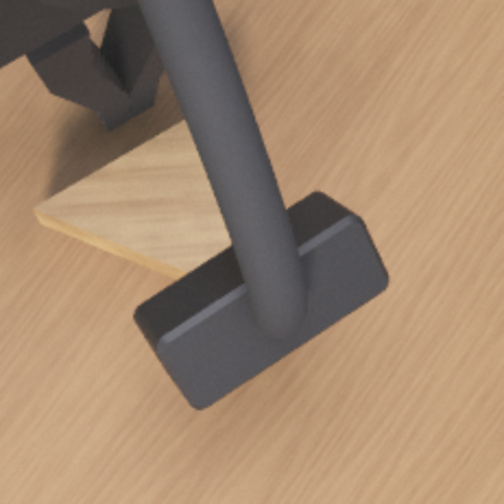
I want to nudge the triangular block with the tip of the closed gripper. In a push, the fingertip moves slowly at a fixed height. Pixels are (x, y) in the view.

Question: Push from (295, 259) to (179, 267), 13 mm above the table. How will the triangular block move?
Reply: It slides, and turns clockwise by about 40° (seen from above).
